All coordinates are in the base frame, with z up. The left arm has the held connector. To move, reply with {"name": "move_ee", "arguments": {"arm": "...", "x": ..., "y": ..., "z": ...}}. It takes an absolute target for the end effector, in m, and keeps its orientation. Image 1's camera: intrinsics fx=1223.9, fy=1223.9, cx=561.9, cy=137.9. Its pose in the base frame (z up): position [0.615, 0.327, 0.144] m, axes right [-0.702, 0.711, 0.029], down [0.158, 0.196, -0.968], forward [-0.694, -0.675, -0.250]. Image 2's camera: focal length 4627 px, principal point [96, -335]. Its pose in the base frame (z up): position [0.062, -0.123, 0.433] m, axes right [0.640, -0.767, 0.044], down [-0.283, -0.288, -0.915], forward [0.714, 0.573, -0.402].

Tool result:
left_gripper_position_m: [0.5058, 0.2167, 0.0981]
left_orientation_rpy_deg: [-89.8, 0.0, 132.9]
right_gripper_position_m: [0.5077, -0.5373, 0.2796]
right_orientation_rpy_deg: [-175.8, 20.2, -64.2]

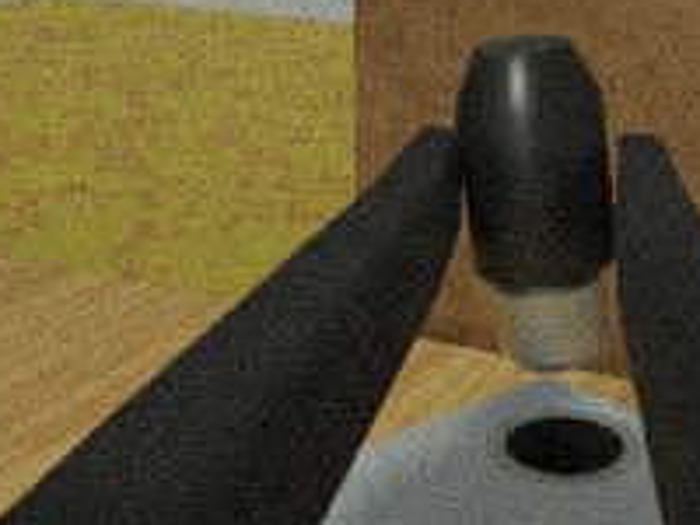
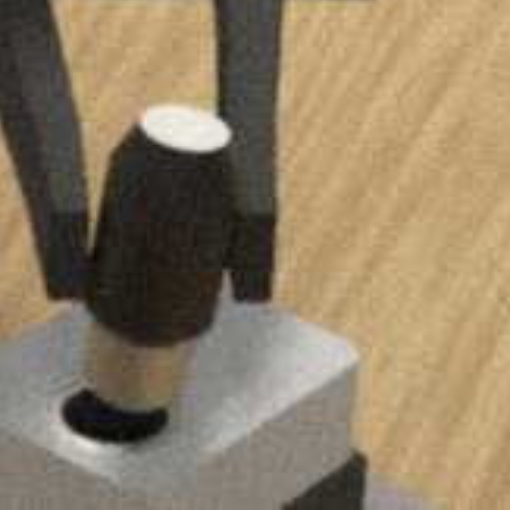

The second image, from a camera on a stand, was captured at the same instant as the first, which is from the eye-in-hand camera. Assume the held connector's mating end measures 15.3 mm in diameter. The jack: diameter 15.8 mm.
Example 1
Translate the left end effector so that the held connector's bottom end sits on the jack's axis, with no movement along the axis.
{"name": "move_ee", "arguments": {"arm": "left", "x": 0.5105, "y": 0.2232, "z": 0.0981}}
